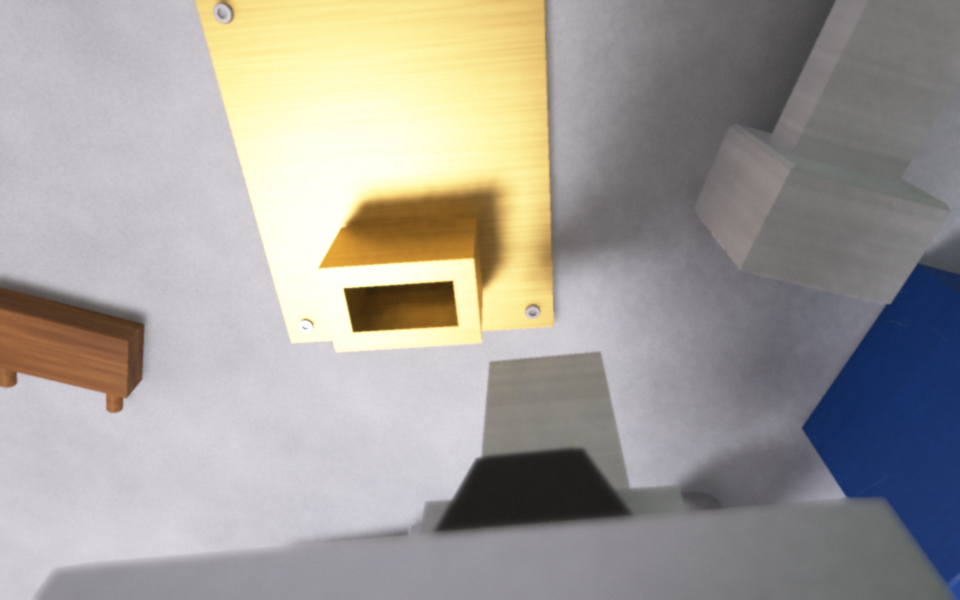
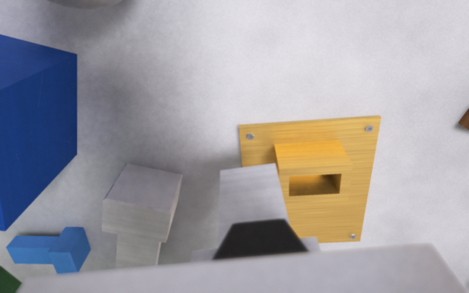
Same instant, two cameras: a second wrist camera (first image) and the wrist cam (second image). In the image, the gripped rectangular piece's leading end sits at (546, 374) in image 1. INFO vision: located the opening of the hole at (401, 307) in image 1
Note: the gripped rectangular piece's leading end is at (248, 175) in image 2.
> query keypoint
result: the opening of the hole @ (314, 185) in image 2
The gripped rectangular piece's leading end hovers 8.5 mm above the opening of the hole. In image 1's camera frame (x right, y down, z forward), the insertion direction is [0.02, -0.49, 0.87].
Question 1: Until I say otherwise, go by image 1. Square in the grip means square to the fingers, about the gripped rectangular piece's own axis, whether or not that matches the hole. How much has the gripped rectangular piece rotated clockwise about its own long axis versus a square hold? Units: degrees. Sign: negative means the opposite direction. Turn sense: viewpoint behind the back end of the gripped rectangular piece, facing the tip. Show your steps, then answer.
Across its tip, its midline runs from (498, 378) to (595, 370)
Square in the fingers, that would run from (498, 378) to (595, 370)
So it's rolled about 0°
Answer: 0

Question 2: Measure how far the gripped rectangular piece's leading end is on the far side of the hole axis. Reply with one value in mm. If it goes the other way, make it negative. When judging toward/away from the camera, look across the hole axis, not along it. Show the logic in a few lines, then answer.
Image 1: tip at (546, 374), hole at (401, 307)
Image 2: tip at (248, 175), hole at (314, 185)
Let g be the gap along the axis, d the offset away from image 1's camera, and s the offset to the right in image 1
s ≈ 31.9 mm
In image 1 it looks 6.2 mm out along the axis: 0.52 g + 0.83 d - 0.2 s = 6.2
In image 2 it looks -12.1 mm out along the axis: 0.63 g - 0.7 d - 0.33 s = -12.1
Solving: g = 8.5 mm, d = 9.9 mm
Answer: 9.9

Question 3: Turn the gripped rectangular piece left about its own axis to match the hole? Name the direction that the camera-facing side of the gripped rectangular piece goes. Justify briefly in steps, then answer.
Across its tip, its midline runs from (498, 378) to (595, 370)
Matched to the hole, that would run from (498, 376) to (595, 373)
So it's rolled about 4° left
Answer: no

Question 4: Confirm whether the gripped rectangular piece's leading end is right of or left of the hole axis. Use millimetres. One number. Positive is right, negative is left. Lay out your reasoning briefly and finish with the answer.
Tip at (546, 374), hole at (401, 307)
Gap along the axis ≈ 8.5 mm
Pushed straight in, it lands at (543, 352)
Its miss has a component of 144.5 px right
Scale that way ≈ 4.52 px/mm
Offset = 144.5 / 4.52 = 32.0 mm
Answer: 32.0

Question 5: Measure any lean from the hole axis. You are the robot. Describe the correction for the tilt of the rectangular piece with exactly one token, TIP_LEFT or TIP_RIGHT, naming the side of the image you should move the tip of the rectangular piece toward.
TIP_LEFT

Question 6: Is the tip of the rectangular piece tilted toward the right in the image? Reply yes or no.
yes

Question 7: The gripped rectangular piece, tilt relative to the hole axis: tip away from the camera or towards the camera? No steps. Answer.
away

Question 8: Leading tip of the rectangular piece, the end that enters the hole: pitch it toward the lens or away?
Toward the lens

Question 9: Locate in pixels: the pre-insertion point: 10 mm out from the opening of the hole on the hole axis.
(395, 332)

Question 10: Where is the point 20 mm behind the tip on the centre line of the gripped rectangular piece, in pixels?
(550, 436)

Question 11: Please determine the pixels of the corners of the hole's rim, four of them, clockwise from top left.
(342, 287), (453, 280), (459, 326), (352, 333)

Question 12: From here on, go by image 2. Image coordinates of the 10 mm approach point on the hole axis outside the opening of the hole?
(319, 198)

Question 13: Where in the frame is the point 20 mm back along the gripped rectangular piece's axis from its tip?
(252, 207)

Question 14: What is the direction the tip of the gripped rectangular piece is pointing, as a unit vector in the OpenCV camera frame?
[-0.02, -0.52, 0.85]

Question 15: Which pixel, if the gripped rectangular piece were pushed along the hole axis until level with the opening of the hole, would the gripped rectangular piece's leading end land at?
(248, 164)
